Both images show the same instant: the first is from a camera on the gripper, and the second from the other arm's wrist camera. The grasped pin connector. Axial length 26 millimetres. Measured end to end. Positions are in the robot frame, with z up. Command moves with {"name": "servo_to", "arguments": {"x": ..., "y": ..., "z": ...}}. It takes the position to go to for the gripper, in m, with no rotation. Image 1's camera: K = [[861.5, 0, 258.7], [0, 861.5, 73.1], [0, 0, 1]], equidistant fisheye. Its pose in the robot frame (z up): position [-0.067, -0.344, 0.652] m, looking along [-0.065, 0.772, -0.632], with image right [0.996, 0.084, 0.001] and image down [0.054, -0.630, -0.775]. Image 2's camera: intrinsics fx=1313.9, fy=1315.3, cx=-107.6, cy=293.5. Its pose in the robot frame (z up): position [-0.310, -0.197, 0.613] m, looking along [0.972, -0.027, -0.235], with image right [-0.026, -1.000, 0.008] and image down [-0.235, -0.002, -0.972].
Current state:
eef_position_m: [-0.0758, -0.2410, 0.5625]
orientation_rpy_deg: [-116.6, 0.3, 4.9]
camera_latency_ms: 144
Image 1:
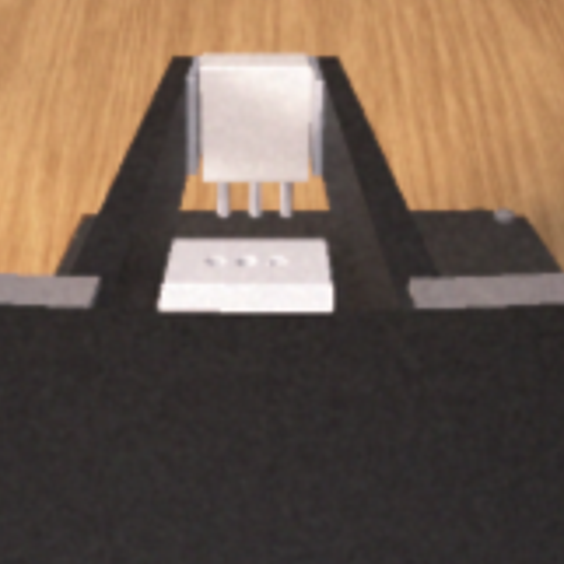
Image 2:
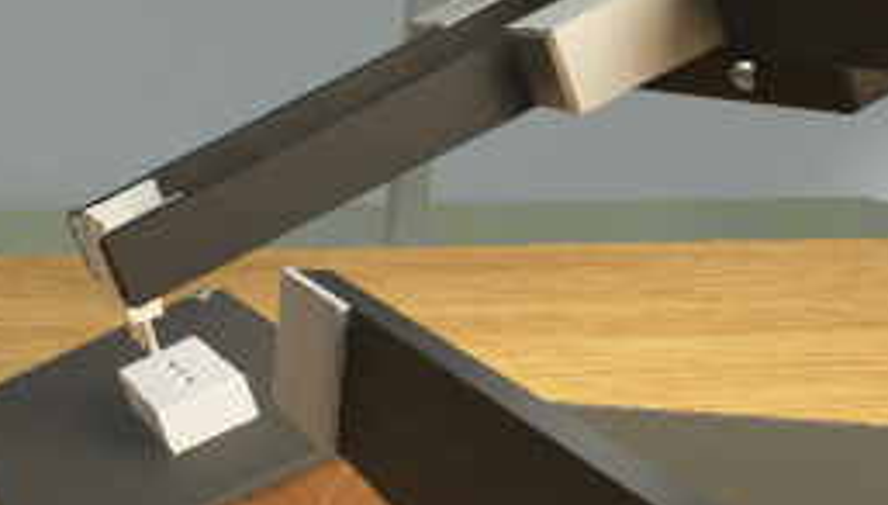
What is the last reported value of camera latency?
144 ms
